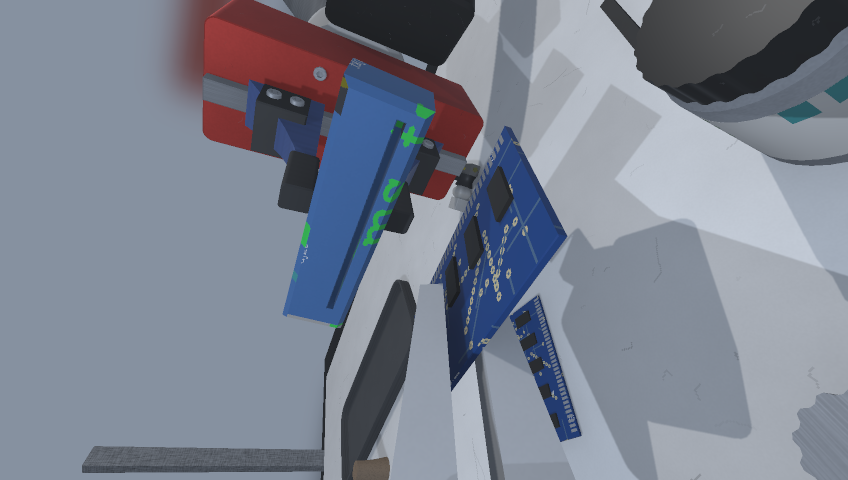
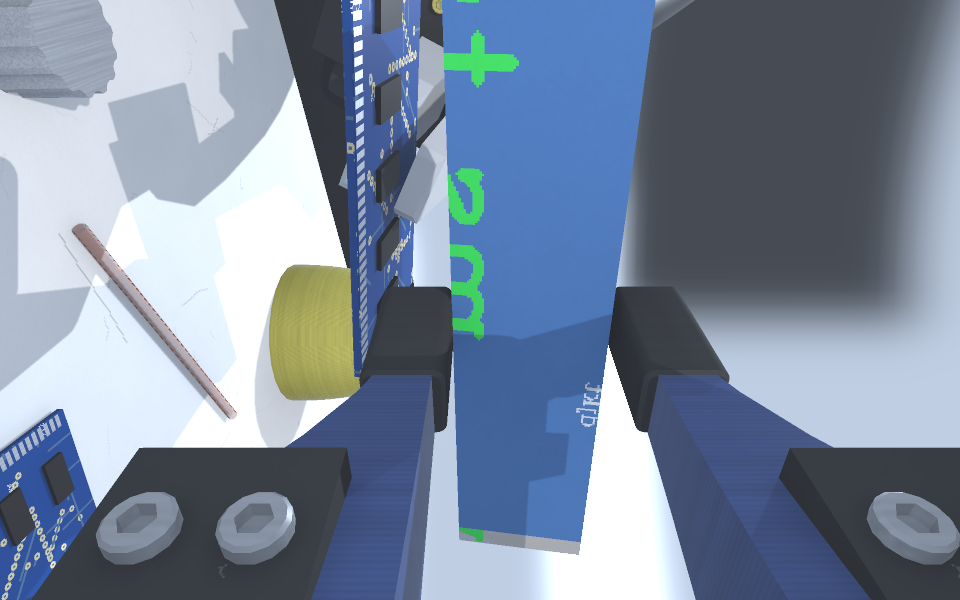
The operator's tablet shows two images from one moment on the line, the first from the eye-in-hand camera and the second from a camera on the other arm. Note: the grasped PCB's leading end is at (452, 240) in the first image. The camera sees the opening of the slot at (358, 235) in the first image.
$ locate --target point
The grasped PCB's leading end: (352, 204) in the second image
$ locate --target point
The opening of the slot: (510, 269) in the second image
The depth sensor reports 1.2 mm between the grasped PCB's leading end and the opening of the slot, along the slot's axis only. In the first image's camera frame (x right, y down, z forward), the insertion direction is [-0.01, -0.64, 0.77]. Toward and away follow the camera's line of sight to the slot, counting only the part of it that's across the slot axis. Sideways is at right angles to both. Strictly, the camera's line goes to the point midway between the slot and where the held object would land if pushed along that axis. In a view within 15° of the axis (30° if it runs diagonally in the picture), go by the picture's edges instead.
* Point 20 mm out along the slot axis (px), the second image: (520, 222)
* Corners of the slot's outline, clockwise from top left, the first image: (395, 124), (404, 127), (333, 308), (327, 306)
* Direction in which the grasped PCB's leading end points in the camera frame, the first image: [-0.01, -0.64, 0.77]

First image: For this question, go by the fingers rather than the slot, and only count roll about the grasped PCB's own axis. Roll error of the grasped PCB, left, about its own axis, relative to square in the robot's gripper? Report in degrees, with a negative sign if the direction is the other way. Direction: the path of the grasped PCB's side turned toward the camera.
-21
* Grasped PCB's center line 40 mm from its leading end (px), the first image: (467, 365)
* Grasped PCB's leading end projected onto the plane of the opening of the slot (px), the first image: (452, 238)
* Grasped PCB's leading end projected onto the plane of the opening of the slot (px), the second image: (349, 206)
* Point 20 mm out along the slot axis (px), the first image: (347, 285)

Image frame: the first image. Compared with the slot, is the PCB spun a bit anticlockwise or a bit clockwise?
anticlockwise

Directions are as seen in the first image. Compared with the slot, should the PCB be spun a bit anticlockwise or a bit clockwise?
clockwise
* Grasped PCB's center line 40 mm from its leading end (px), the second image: (413, 139)
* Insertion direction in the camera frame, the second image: [-0.14, 0.50, -0.85]
